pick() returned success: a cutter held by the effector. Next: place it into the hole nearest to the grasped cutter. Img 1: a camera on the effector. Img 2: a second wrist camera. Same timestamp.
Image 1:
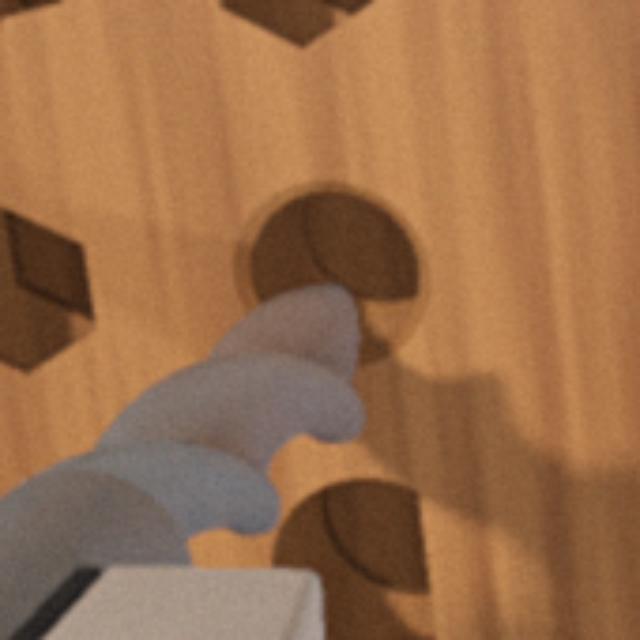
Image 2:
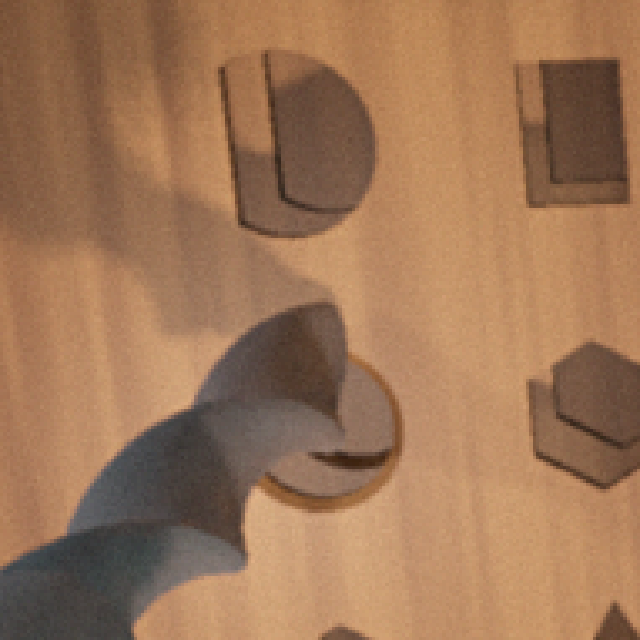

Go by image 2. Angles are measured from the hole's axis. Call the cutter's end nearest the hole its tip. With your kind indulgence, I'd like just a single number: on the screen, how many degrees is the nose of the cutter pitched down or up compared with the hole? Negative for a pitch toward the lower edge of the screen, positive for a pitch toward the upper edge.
+5°
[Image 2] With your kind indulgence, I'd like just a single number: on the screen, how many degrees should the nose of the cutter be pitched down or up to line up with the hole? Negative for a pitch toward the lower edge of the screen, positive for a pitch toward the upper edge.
-5°
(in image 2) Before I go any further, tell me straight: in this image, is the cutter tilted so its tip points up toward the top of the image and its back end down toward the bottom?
Yes
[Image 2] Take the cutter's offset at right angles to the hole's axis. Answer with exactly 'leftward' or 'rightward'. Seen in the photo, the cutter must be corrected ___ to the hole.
leftward
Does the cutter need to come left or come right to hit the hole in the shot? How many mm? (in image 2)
Left, 0.9 mm
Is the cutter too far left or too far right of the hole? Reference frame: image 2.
right
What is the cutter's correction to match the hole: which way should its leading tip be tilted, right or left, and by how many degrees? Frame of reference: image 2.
Left, 3 degrees
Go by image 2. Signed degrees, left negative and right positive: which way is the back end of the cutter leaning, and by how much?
-3°
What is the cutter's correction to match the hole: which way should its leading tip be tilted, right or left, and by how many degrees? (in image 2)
Left, 3 degrees
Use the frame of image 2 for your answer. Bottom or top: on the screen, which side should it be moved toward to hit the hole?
bottom
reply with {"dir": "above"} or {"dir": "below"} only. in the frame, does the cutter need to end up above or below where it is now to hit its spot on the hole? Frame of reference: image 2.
{"dir": "below"}
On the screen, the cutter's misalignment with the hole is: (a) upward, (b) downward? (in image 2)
(a) upward
